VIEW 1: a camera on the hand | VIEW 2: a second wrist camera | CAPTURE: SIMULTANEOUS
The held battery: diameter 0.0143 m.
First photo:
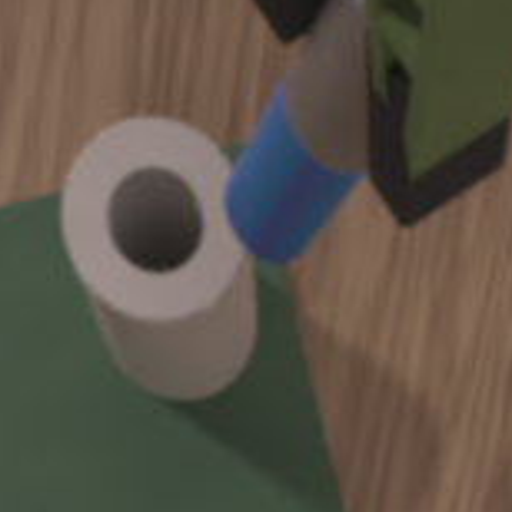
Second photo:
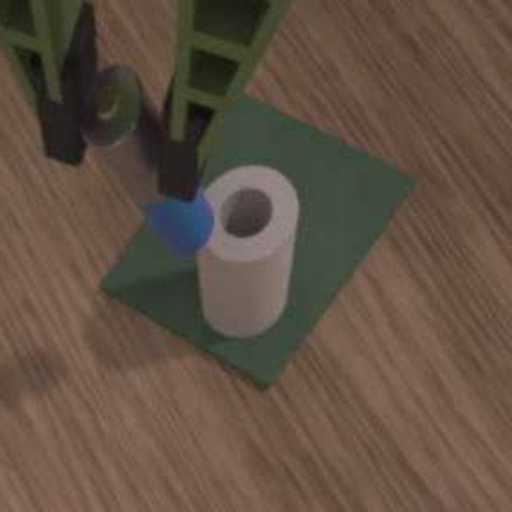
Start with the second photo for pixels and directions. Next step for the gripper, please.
Tilt the held battery's upper end 15 degrees right and 13 degrees to the far side, pivoting on its leading end. Move the held battery 15.6 mm right and 9.0 mm to the far side. Then slide it straight in.
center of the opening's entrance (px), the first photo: [155, 220]
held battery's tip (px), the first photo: [269, 211]
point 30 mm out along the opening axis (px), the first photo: [127, 105]
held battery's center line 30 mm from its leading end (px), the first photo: [346, 95]
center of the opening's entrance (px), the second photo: [245, 212]
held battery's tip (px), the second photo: [189, 226]
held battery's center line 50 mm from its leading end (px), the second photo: [108, 105]
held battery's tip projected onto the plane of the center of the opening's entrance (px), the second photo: [191, 251]
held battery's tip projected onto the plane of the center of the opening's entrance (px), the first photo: [271, 240]
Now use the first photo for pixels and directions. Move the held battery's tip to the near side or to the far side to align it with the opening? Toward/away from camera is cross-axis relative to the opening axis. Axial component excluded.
far side
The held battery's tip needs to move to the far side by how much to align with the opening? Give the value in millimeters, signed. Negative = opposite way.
4.7
